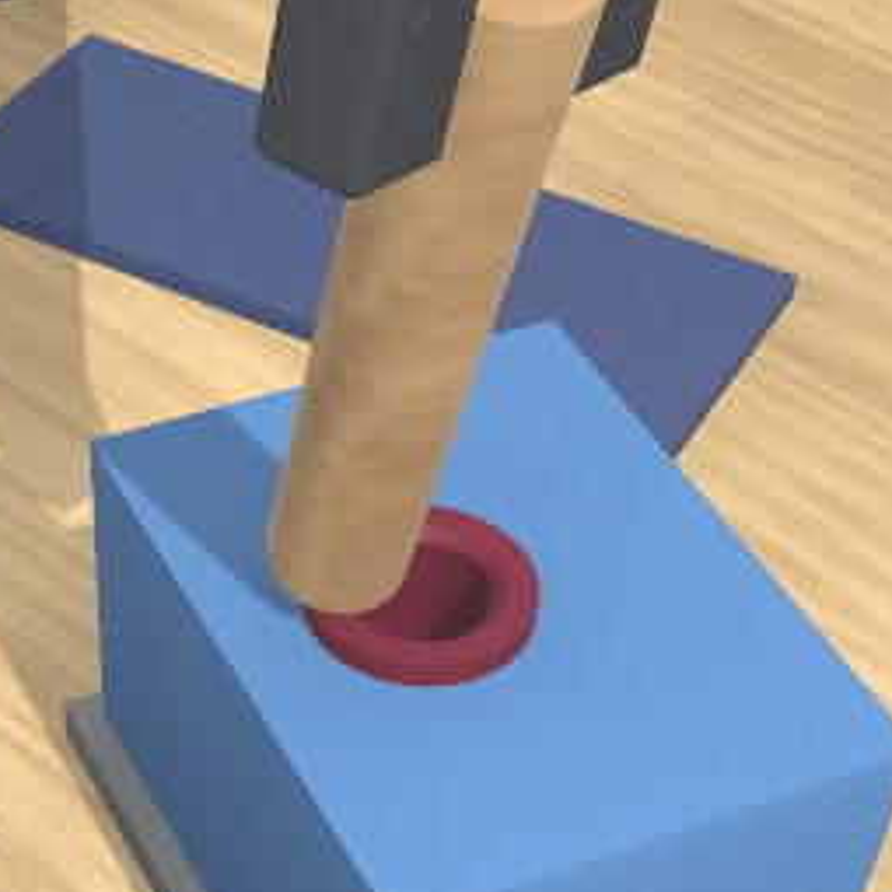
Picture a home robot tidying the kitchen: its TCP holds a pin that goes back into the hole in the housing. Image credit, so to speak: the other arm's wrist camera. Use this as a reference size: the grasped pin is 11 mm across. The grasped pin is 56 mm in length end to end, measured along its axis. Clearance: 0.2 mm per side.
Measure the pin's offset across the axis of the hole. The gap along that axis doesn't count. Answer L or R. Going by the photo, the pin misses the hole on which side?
L

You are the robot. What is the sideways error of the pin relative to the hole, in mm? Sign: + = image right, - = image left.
-6.7 mm

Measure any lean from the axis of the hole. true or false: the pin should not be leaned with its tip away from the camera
true

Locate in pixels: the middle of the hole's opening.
(421, 582)

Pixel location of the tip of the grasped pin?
(336, 551)

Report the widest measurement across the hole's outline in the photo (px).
148 px

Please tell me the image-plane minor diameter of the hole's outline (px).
100 px

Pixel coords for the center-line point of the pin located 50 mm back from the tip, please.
(488, 32)

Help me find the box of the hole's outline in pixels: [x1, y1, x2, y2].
[347, 533, 495, 634]

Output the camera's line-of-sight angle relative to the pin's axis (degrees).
35°

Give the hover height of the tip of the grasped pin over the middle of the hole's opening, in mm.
1.9 mm

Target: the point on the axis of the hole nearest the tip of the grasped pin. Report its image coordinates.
(423, 563)

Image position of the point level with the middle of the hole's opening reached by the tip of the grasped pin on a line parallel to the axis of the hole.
(335, 571)
